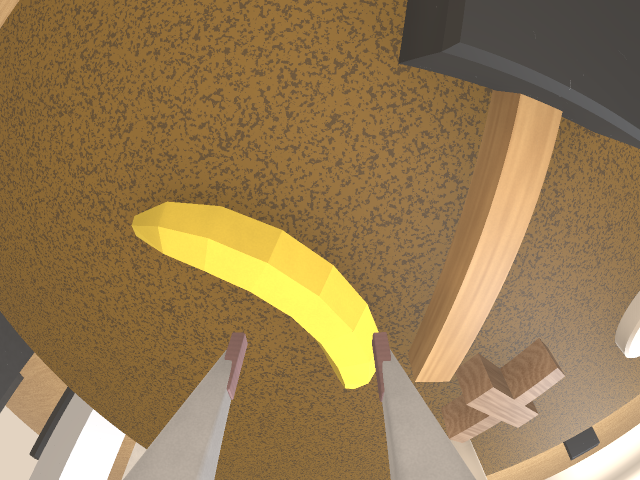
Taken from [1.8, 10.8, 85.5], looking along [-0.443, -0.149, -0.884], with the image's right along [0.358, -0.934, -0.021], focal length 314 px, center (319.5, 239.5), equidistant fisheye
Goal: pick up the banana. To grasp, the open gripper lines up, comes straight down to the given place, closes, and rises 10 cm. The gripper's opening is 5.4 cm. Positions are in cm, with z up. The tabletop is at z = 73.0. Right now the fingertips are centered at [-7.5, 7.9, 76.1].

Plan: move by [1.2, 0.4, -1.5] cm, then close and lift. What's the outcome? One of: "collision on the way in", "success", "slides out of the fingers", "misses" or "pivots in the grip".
slides out of the fingers

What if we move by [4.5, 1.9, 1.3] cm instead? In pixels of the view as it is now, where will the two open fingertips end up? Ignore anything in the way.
[212, 255] and [386, 253]

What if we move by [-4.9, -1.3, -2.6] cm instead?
[258, 365] and [349, 366]
